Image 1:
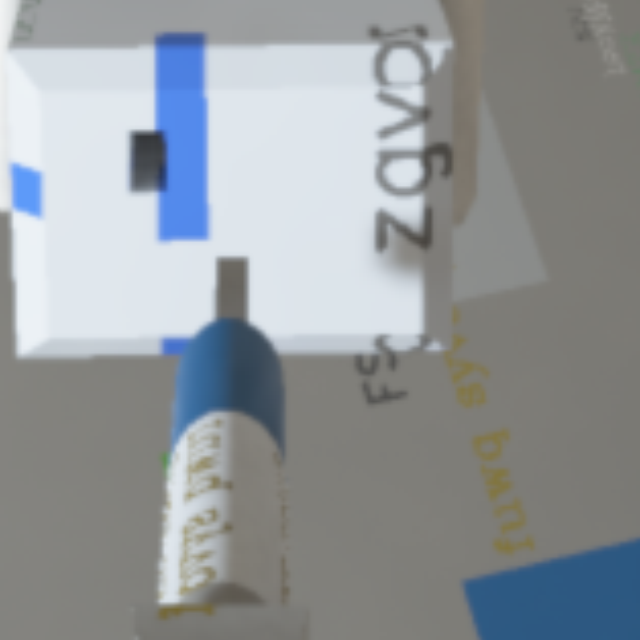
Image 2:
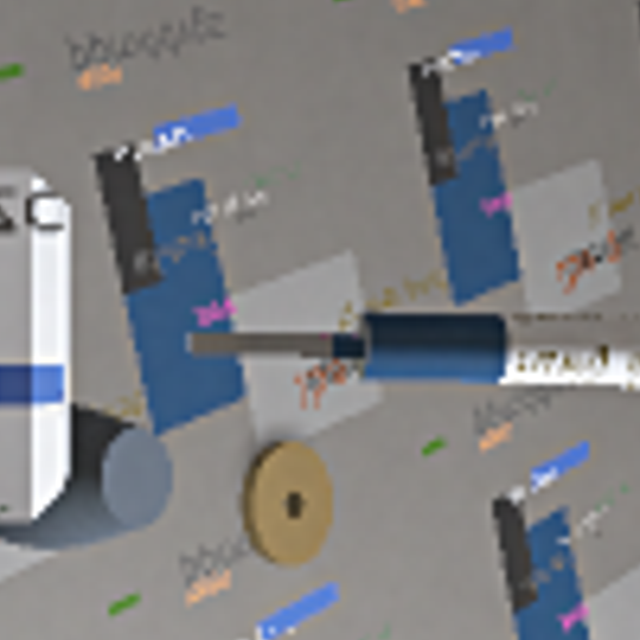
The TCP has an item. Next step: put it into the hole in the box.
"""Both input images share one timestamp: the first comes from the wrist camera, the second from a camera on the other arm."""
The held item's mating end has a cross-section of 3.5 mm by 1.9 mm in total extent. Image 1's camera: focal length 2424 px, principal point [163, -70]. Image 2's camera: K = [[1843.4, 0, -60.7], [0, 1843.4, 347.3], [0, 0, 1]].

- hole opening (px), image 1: [147, 161]
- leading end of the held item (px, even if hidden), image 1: [232, 282]
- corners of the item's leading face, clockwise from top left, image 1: [218, 257], [247, 257], [247, 307], [218, 307]
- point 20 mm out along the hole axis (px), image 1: [137, 283]
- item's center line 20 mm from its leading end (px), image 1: [228, 438]
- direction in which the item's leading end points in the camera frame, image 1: [0.04, -0.25, 0.97]
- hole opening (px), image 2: [61, 407]
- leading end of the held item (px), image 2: [190, 342]
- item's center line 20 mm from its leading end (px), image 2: [434, 347]
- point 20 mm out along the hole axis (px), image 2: [308, 407]
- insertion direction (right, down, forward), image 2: [-0.99, 0.00, 0.11]
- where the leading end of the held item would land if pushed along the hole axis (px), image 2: [63, 342]
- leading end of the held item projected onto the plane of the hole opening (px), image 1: [231, 218]

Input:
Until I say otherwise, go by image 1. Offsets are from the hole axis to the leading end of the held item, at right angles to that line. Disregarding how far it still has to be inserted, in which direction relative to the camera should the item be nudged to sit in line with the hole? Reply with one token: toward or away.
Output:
toward

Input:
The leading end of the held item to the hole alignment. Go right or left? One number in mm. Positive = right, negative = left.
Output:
-5.3

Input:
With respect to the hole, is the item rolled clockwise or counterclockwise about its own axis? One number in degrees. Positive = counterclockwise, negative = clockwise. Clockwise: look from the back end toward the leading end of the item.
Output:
-0.7

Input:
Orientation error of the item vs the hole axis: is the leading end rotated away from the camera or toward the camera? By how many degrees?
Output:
0.8 degrees toward
